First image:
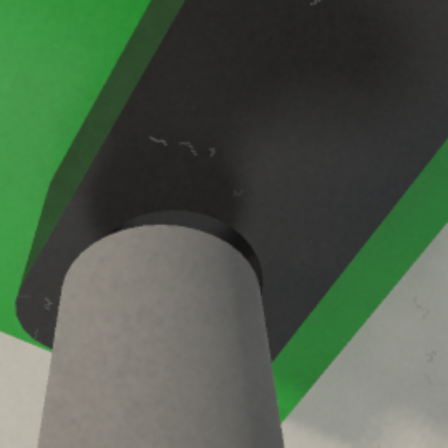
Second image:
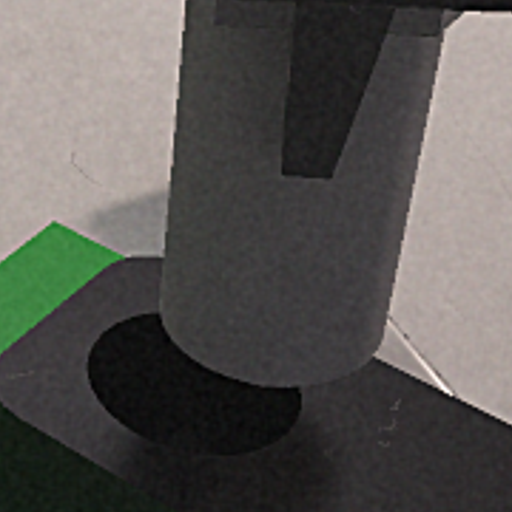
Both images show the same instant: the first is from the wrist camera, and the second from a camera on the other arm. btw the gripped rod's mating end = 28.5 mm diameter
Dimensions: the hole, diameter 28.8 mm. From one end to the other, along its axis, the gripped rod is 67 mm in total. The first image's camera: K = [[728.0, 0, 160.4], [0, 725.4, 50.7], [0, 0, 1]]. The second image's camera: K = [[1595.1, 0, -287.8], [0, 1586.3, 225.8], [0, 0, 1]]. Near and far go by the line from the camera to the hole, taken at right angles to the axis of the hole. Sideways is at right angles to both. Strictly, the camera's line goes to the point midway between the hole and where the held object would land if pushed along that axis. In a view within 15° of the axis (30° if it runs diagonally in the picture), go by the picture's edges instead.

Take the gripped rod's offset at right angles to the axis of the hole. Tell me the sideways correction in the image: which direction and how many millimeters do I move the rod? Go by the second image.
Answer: Left, 7.5 mm
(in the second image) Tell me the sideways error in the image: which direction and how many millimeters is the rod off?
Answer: Right, 7.5 mm
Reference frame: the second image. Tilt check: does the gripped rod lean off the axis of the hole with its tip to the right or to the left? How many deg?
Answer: 6 deg right
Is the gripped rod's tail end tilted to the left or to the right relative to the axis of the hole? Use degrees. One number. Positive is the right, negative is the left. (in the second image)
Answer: -6
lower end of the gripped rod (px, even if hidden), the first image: (160, 289)
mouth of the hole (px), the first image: (174, 284)
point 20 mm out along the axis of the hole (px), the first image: (174, 382)
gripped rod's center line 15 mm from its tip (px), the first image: (160, 379)
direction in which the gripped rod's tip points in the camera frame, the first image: [0.00, -0.48, 0.88]
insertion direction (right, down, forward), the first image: [0.02, -0.38, 0.92]
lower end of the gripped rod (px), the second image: (268, 324)
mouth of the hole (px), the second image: (193, 380)
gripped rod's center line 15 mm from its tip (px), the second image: (280, 237)
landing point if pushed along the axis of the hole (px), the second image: (252, 381)
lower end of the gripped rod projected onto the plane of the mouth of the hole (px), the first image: (162, 244)
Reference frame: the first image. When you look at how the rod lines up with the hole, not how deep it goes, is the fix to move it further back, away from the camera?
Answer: Yes
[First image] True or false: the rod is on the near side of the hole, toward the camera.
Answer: True
